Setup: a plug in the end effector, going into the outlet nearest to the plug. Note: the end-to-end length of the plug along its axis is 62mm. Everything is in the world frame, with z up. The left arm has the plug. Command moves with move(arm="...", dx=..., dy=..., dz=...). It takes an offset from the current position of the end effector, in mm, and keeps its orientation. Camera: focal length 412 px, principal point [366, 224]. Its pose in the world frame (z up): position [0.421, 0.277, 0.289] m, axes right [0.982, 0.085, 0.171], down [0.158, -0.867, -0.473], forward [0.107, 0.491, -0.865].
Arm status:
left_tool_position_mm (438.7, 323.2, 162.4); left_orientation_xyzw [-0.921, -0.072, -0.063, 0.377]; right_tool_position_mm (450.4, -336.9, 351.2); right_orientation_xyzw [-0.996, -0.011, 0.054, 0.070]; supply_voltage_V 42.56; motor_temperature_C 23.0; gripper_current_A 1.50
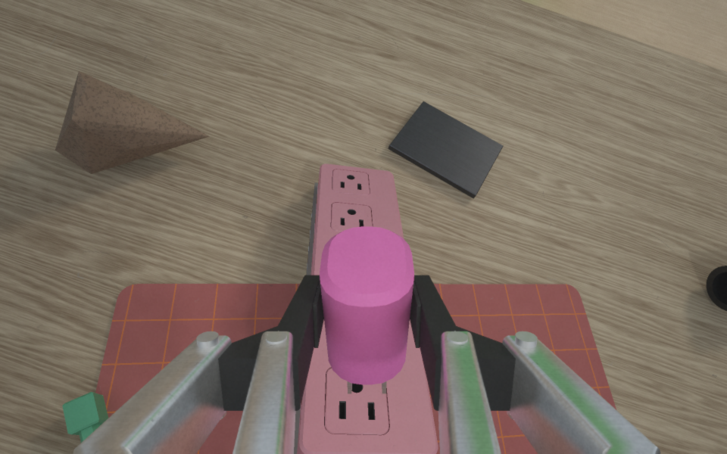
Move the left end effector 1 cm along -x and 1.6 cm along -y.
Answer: move(arm="left", dx=-10.0, dy=-16.0, dz=0.0)
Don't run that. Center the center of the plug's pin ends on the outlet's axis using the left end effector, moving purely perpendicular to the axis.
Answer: move(arm="left", dx=0.4, dy=4.8, dz=-1.8)
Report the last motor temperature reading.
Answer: 23.0 C
